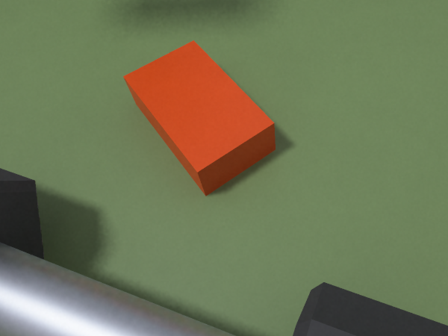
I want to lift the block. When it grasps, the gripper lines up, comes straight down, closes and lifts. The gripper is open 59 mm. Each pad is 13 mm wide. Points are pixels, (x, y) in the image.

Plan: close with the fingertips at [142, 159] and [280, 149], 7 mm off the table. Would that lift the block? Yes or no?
Yes
